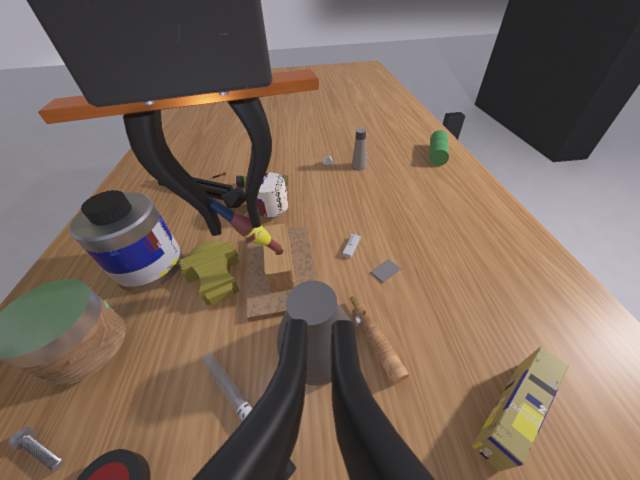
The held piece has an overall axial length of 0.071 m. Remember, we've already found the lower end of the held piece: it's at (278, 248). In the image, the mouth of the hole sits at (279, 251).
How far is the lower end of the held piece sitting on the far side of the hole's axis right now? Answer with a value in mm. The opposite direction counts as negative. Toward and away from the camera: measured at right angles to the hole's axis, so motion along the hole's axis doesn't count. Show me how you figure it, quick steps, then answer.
Leading end at (278, 248), hole at (279, 251)
Gap along the axis ≈ 8.0 mm
Pushed straight in, it lands at (279, 254)
Its miss has a component of 3.2 px nearer to the camera
Scale that way ≈ 0.82 px/mm
Offset = 3.2 / 0.82 = 3.9 mm
=> -3.9
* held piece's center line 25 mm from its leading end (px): (257, 234)
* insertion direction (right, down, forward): [0.04, 0.71, 0.71]
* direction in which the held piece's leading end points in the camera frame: [0.54, 0.47, 0.70]
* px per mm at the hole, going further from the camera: 0.8
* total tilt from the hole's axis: 32°
